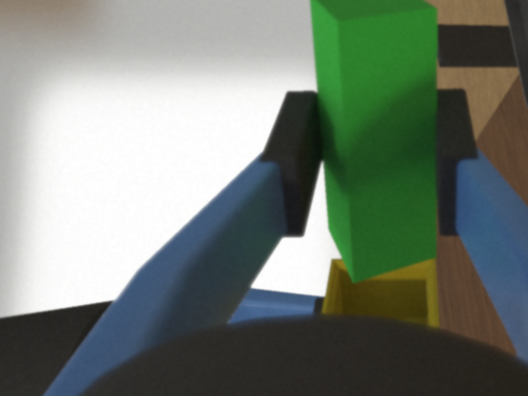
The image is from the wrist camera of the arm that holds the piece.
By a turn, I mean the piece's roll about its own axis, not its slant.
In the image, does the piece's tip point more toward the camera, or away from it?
away

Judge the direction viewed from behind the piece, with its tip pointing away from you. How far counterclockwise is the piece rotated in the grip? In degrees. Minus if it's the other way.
23

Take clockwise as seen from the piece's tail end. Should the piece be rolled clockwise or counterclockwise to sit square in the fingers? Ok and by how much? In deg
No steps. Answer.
clockwise, 23 degrees

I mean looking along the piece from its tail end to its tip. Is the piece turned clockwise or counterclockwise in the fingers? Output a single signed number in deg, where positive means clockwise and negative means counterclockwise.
-23
